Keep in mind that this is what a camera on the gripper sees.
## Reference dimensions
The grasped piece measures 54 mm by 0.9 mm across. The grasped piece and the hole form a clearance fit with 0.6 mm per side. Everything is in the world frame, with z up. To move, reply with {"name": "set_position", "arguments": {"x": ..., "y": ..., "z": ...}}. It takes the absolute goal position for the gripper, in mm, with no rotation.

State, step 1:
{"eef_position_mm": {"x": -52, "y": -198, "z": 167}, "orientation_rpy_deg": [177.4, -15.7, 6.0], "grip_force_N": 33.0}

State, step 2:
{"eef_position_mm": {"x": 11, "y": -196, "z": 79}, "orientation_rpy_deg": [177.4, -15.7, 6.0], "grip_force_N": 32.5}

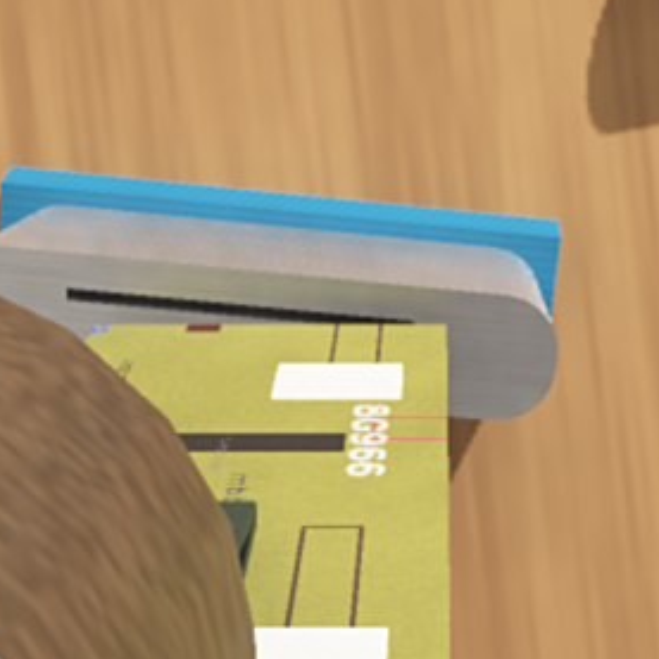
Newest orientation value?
[177.4, -15.7, 6.0]
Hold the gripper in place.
{"name": "set_position", "arguments": {"x": 11, "y": -196, "z": 79}}
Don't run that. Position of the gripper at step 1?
{"x": -52, "y": -198, "z": 167}
